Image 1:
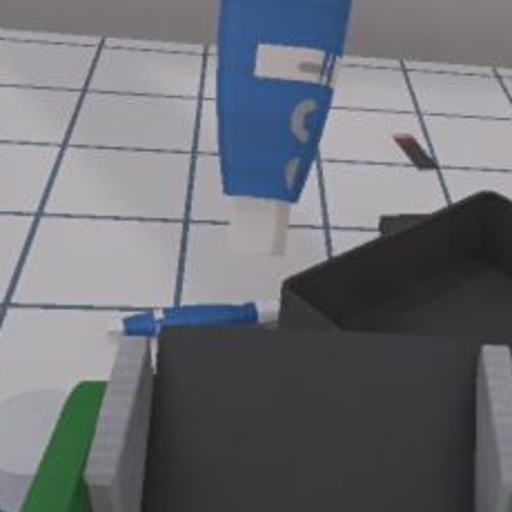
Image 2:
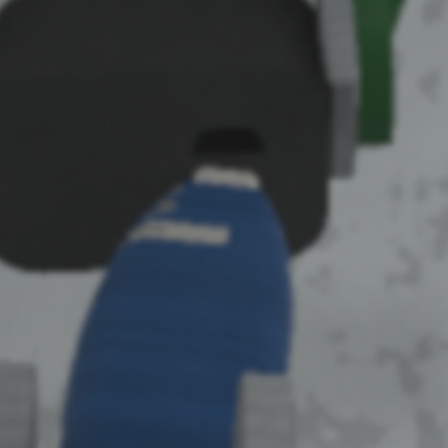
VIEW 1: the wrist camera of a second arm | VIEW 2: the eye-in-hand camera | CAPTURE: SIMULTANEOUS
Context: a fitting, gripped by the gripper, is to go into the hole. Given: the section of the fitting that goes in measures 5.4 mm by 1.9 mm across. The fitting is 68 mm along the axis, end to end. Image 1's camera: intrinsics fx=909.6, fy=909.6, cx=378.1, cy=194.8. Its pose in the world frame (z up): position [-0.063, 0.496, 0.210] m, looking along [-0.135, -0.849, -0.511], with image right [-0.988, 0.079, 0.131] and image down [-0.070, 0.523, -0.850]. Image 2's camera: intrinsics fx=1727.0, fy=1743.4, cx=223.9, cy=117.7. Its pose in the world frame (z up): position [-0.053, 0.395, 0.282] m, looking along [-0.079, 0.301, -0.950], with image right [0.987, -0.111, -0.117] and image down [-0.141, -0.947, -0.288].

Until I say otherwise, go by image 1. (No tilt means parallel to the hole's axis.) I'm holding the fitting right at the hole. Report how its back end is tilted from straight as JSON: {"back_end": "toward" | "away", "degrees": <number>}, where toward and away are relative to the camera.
{"back_end": "toward", "degrees": 11}

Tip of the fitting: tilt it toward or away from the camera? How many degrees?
Toward, 11°

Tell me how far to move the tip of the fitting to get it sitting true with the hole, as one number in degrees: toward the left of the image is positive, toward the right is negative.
-3°

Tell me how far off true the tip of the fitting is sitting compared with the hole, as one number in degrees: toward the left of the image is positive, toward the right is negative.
3°

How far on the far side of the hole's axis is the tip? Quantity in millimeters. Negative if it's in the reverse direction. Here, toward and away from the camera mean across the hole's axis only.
-0.7

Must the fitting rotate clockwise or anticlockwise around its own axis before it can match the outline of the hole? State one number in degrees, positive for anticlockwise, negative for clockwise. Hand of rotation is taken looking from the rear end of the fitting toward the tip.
8

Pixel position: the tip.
(253, 253)

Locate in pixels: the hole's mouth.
(248, 334)

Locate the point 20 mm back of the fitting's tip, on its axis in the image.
(281, 35)

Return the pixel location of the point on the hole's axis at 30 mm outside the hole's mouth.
(273, 23)

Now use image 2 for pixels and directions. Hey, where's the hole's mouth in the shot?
(227, 141)

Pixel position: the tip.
(226, 182)

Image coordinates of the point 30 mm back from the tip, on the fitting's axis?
(179, 372)

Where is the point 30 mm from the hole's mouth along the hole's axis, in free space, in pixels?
(223, 388)

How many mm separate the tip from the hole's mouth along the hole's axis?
7.2 mm

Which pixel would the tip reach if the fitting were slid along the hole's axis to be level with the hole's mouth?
(227, 133)

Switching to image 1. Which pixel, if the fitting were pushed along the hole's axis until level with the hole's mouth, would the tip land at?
(247, 333)

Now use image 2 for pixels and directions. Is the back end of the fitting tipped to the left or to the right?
left

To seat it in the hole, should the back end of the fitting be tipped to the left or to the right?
right

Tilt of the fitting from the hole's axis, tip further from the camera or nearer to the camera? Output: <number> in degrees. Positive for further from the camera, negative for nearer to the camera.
10

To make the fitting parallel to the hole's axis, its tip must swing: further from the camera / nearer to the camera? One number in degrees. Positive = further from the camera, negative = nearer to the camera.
-10
